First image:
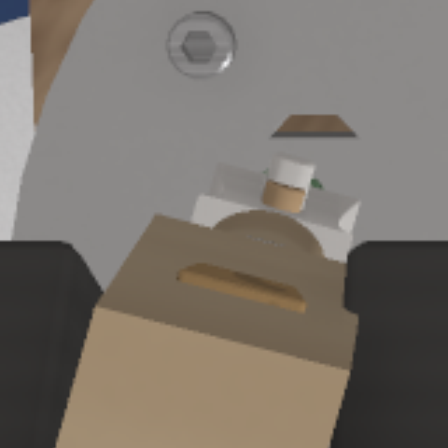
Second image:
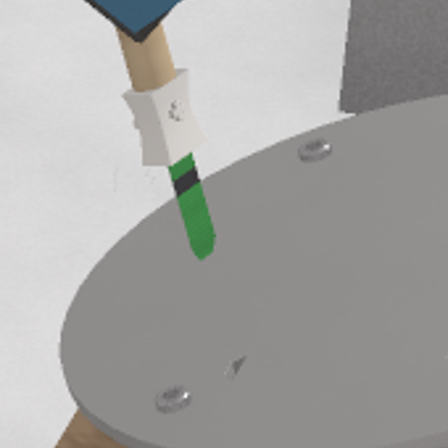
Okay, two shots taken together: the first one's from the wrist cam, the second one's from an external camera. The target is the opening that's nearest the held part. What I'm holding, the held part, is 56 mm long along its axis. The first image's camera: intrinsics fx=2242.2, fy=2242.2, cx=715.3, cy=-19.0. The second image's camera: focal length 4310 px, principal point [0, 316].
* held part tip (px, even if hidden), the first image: [294, 176]
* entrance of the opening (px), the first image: [313, 126]
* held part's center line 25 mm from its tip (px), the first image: [260, 267]
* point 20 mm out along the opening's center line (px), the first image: [251, 193]
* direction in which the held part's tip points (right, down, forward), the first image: [-0.12, -0.09, 0.99]
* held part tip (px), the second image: [205, 256]
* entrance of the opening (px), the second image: [233, 368]
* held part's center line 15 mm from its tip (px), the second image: [172, 143]
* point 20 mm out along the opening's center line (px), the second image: [189, 229]
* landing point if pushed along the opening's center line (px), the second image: [237, 362]
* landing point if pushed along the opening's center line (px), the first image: [337, 127]
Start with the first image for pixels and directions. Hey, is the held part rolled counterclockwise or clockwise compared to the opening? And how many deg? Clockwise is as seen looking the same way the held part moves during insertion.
17° clockwise
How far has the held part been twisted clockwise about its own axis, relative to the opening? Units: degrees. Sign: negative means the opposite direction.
17
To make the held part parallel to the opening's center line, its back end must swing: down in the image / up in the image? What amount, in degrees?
2° down
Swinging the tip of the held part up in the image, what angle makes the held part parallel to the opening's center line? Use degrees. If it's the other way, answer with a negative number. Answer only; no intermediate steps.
2
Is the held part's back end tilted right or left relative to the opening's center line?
right
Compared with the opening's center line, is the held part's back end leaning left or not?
no
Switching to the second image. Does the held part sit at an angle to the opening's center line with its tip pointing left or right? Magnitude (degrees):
1° left
